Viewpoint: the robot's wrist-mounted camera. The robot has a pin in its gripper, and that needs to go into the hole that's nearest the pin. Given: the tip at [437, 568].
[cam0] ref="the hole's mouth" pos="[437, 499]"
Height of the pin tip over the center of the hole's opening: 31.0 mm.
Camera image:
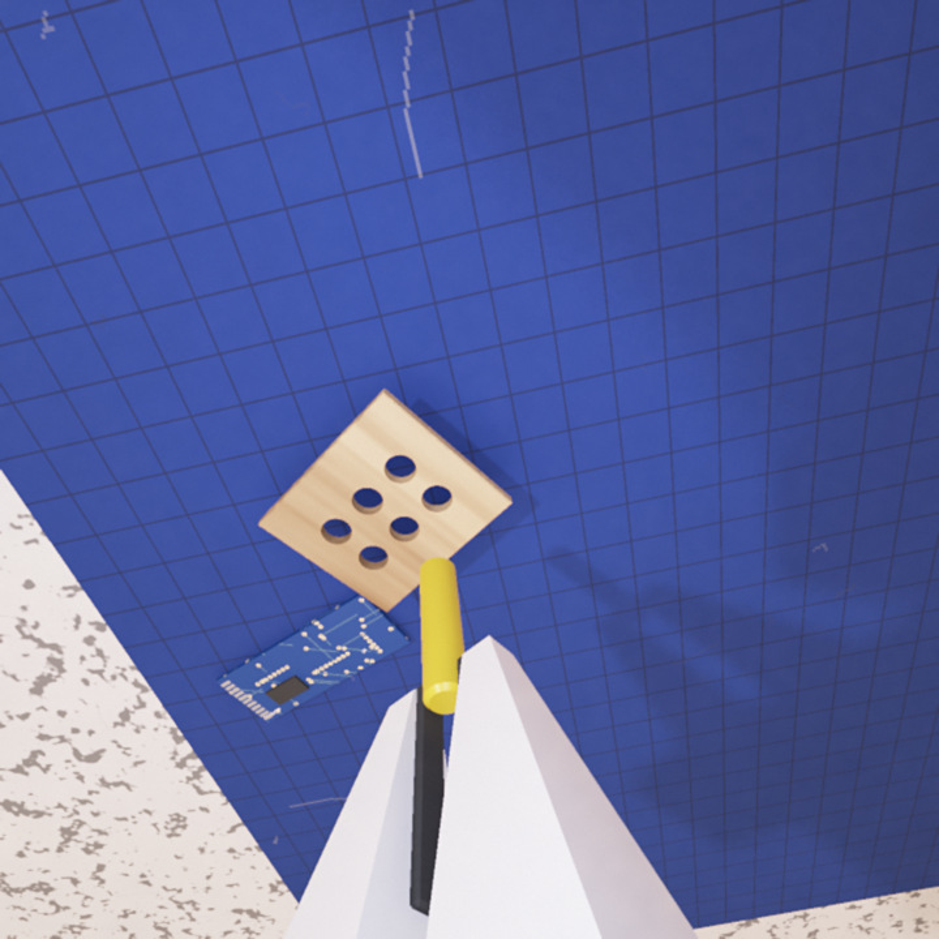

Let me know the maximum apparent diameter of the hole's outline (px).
31 px

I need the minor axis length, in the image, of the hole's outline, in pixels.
27 px

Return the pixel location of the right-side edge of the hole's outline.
[452, 498]

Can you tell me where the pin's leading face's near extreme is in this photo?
[437, 558]

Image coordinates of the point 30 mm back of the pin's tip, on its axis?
[445, 689]

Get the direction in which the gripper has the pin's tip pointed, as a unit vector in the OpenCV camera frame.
[-0.09, -0.50, 0.86]

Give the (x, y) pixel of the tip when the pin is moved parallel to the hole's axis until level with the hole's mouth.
[436, 494]

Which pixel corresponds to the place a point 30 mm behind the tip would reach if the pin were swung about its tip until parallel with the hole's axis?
[438, 682]

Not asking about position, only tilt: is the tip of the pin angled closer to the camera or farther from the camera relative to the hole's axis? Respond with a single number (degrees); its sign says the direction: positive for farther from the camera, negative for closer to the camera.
-3.0

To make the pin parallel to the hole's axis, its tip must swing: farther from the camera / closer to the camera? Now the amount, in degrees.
farther, 3.0°

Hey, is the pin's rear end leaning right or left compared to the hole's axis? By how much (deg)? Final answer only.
right, 2.4°

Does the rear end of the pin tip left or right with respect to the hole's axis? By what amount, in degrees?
right, 2.4°

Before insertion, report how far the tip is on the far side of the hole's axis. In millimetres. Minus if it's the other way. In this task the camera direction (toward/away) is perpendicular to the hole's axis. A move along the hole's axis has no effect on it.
-1
